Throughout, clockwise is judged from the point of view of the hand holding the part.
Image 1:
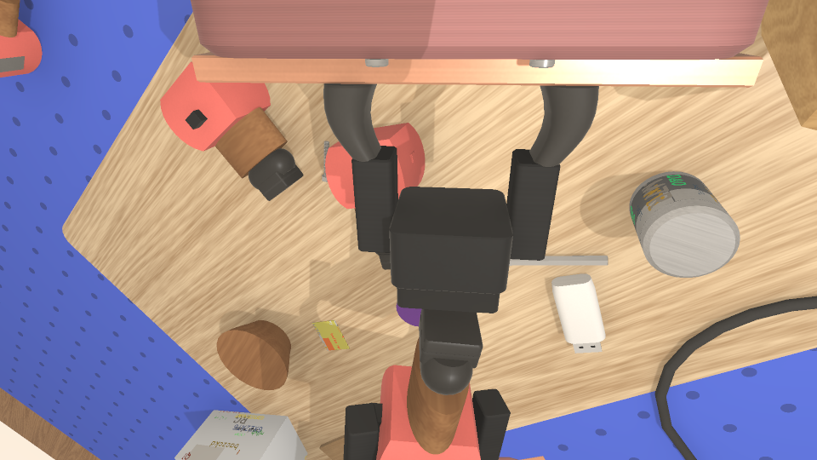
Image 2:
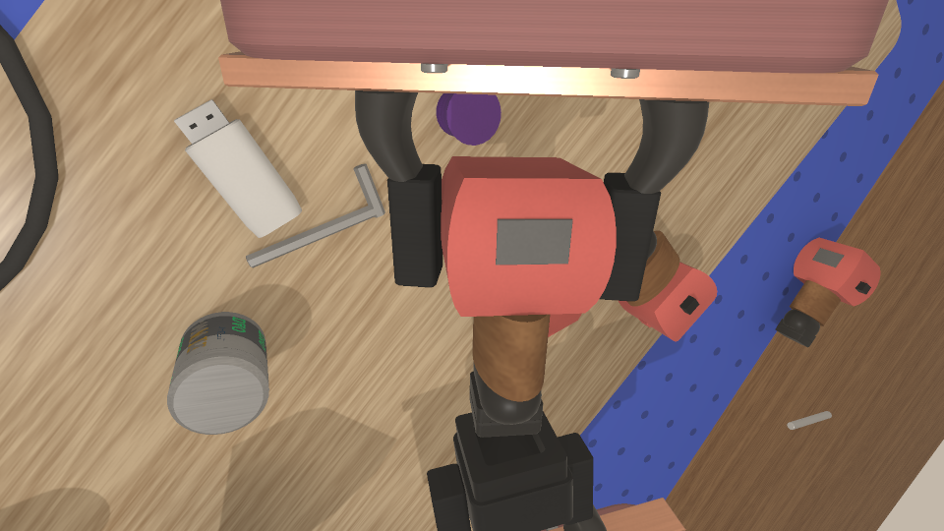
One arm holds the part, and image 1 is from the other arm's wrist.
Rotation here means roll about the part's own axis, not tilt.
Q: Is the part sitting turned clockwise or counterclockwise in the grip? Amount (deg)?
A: Counterclockwise, 13°
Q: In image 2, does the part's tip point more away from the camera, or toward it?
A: Away
